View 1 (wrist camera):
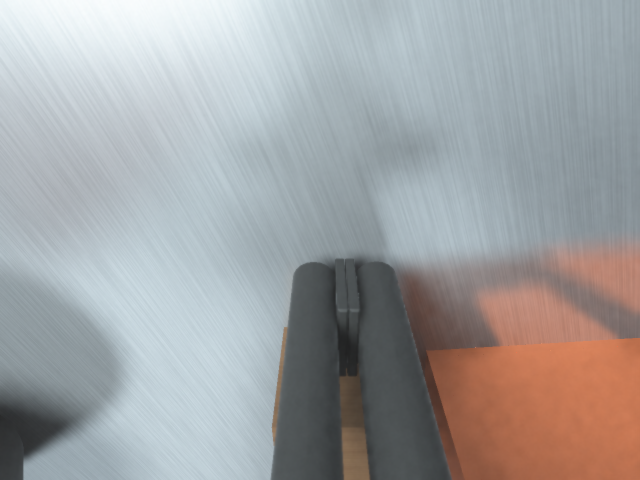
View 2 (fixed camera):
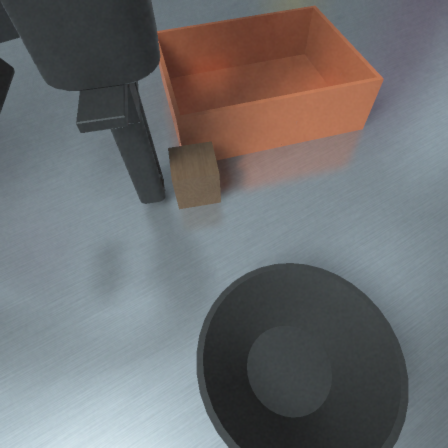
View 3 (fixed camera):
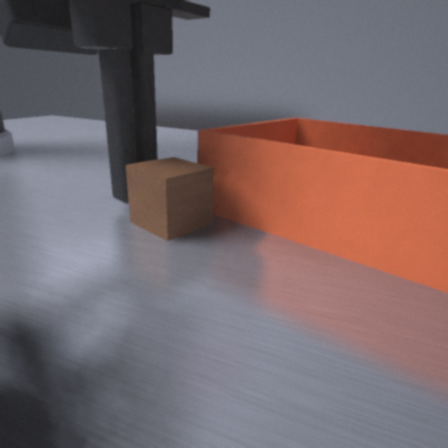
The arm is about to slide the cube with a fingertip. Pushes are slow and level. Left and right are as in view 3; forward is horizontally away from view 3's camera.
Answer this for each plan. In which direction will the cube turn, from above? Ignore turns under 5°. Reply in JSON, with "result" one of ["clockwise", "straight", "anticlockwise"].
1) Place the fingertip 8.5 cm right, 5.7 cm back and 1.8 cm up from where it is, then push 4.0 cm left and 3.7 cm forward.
{"result": "anticlockwise"}
